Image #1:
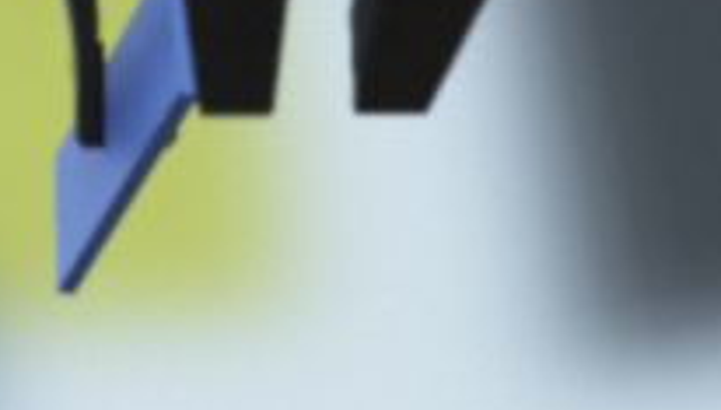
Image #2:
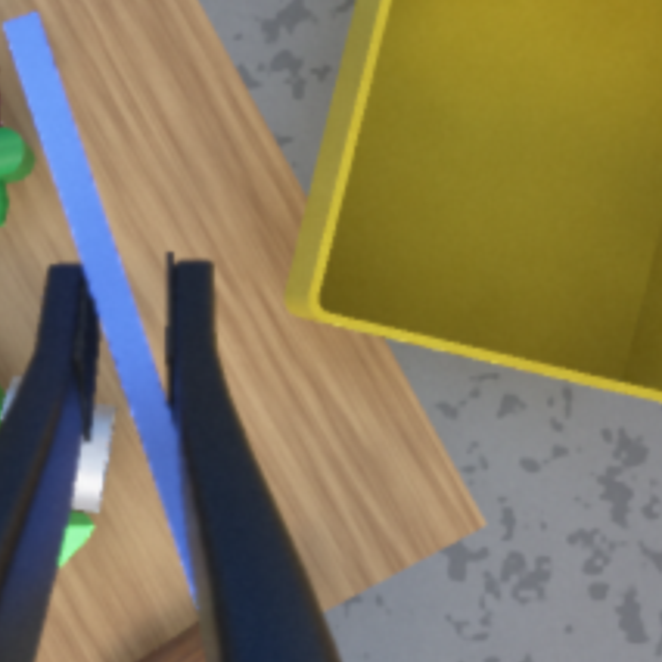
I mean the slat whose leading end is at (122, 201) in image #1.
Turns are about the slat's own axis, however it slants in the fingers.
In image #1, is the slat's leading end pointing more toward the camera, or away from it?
Toward
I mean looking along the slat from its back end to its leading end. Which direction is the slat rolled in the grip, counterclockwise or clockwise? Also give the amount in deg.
Counterclockwise, 17 degrees
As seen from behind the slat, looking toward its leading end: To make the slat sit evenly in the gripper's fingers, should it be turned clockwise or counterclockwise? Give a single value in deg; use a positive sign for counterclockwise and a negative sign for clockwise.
-17
